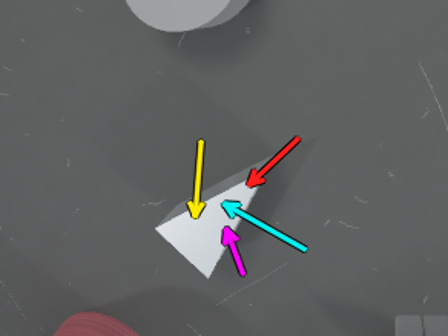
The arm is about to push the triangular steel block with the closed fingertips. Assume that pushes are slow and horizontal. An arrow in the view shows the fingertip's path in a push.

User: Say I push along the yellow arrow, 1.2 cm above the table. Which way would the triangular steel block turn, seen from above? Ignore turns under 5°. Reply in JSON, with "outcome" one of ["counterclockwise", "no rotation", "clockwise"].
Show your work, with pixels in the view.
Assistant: The push goes from [201, 141] to [195, 215].
In the view, it goes mostly down.
The center of mass is at [216, 215].
The push's line passes left of the center of mass.
Pushing down, left of the center of mass, turns it counterclockwise.
Answer: {"outcome": "counterclockwise"}
